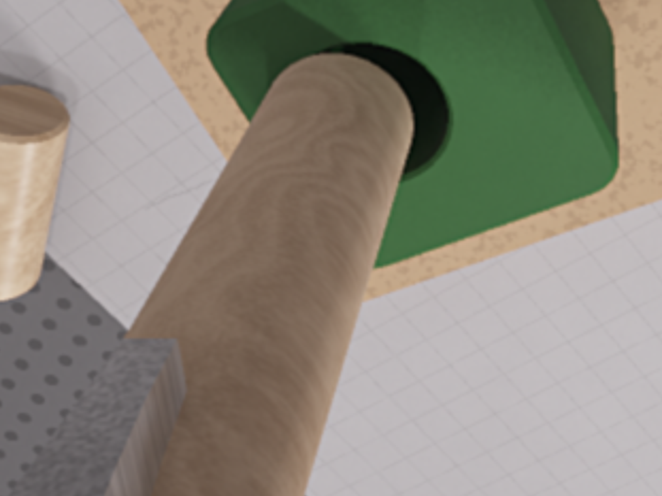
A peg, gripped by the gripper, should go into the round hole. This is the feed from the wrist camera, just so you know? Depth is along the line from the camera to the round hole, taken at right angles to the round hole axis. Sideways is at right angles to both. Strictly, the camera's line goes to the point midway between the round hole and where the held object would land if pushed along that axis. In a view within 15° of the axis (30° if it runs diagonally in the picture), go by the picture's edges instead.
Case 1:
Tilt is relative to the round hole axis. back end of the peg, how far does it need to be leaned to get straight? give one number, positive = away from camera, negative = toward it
+1.9°

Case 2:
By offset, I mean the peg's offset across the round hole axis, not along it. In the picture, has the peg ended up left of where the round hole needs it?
Yes

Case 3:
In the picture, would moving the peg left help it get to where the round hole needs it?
No

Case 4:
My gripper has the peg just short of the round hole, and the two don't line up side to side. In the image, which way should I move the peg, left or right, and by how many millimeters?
Right, 4.7 mm
